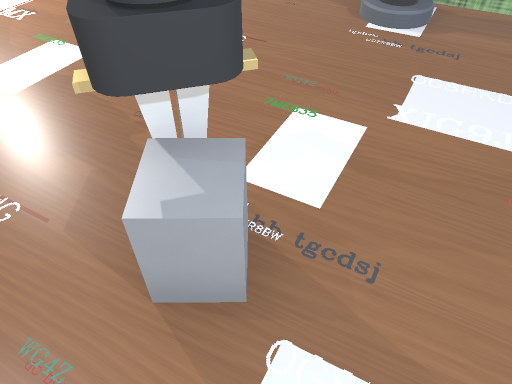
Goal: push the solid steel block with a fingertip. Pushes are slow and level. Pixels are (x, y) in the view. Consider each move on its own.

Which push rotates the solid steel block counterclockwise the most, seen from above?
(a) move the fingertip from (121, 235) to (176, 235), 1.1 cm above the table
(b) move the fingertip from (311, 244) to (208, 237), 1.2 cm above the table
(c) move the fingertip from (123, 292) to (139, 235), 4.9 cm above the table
(b)

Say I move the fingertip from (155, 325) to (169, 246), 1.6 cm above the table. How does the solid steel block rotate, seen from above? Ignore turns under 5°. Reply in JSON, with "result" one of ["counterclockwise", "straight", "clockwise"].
{"result": "clockwise"}

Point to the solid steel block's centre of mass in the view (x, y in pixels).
(198, 221)

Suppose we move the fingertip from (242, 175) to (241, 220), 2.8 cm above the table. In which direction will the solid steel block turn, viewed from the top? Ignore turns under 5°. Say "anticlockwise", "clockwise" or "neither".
clockwise

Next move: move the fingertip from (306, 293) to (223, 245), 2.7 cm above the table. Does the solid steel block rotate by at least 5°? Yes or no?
Yes

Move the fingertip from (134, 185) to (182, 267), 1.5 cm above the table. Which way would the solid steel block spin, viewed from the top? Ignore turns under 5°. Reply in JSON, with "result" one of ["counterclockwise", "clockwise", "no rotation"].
{"result": "counterclockwise"}

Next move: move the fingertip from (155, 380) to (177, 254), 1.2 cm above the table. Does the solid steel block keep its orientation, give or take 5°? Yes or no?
No
